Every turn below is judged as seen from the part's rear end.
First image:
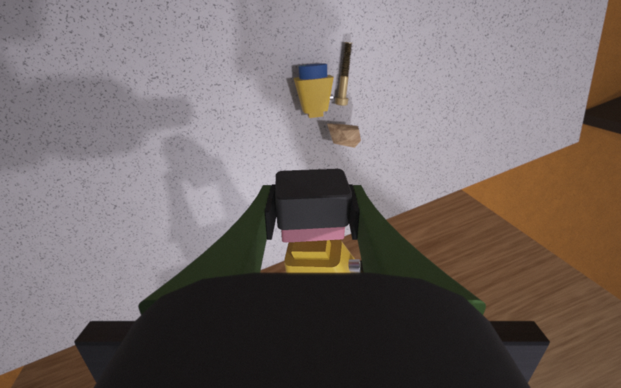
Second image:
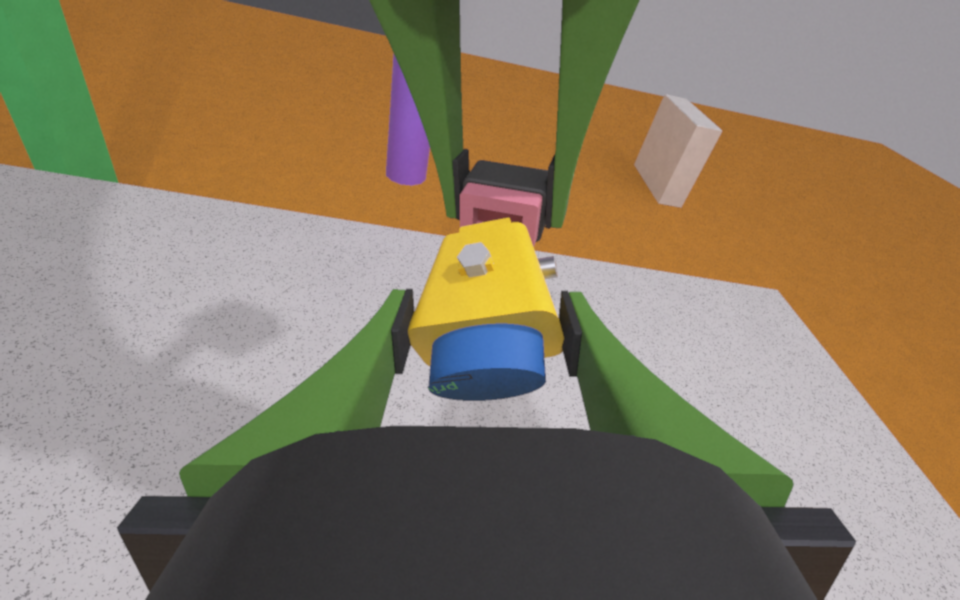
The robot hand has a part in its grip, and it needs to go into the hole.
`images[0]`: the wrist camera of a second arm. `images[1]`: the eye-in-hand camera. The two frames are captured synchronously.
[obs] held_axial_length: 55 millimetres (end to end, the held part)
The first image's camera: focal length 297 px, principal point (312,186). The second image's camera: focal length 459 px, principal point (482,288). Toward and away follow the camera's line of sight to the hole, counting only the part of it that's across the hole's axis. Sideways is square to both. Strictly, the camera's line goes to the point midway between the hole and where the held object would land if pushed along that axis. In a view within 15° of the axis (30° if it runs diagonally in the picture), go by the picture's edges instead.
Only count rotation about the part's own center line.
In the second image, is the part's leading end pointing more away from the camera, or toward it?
Away
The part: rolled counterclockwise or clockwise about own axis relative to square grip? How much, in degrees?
15.7° counterclockwise
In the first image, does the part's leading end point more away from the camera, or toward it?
Toward
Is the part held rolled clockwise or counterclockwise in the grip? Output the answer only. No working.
Counterclockwise
